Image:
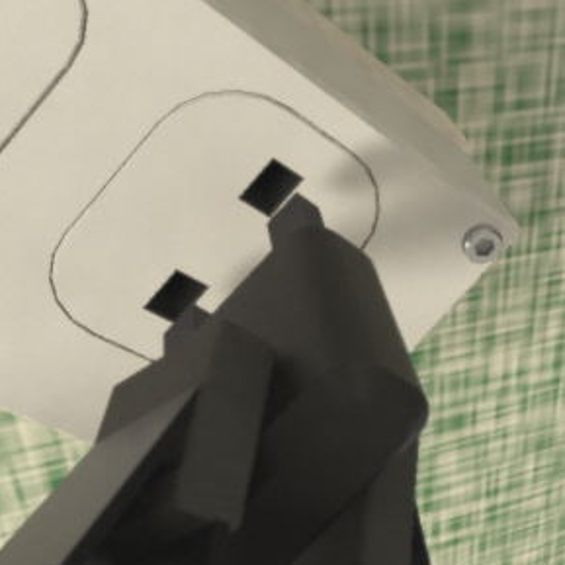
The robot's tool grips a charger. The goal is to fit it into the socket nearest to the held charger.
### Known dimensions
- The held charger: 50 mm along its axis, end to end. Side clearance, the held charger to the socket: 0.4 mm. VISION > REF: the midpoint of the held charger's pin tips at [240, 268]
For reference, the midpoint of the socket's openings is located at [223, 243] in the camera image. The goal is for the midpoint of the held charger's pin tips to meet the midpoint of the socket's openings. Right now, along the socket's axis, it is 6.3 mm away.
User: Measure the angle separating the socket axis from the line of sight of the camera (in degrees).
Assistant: 29
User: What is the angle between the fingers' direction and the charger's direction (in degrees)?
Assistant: 26
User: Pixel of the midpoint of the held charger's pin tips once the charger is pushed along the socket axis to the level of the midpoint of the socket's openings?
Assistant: [236, 247]
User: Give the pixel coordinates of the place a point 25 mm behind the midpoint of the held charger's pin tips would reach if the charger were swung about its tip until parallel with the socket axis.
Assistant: [261, 373]
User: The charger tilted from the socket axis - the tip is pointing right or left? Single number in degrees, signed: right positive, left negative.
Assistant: 1
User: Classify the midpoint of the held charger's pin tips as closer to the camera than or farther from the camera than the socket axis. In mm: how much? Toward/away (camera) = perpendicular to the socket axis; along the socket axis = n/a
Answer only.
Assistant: 1 mm farther
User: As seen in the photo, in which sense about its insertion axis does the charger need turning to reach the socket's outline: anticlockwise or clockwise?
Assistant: anticlockwise
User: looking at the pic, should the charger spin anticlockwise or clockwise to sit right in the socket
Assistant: anticlockwise
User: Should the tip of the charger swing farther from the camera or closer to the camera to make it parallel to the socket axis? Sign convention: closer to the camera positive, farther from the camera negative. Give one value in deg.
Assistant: 1
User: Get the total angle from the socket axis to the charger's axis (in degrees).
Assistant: 2
